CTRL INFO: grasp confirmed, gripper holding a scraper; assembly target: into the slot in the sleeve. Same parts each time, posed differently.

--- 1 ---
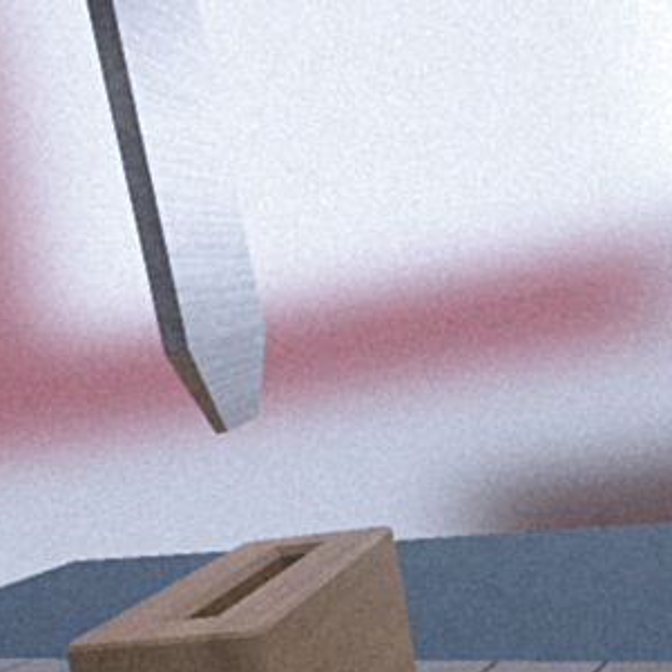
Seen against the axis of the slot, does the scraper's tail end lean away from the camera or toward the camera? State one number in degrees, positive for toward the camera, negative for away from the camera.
2
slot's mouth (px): [249, 577]
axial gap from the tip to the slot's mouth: 14 mm

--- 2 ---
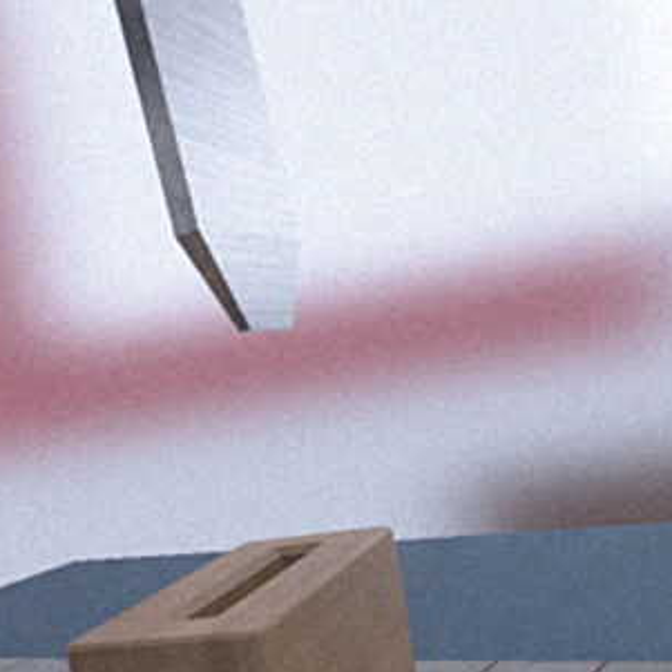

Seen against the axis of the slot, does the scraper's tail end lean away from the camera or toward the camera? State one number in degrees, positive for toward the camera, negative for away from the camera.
-3
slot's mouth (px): [249, 577]
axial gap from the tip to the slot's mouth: 22 mm

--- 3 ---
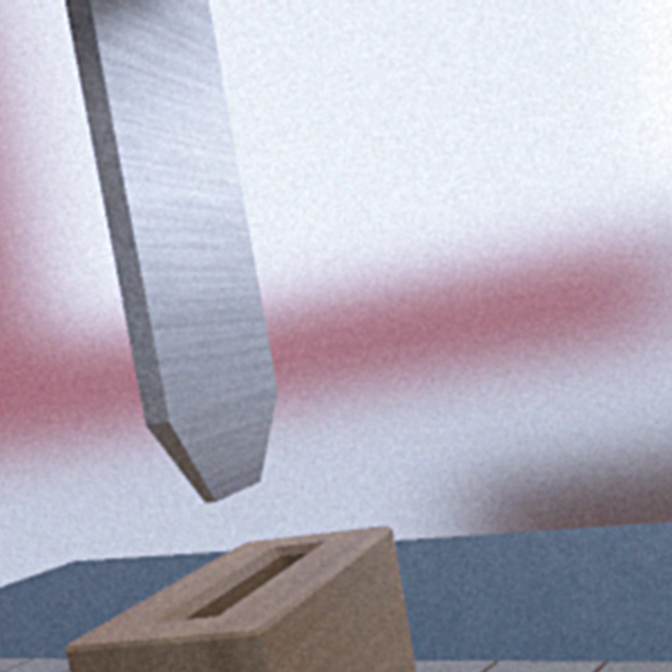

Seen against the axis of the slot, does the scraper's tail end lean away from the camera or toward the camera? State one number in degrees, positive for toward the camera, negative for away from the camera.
0
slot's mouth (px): [249, 577]
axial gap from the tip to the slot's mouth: 8 mm
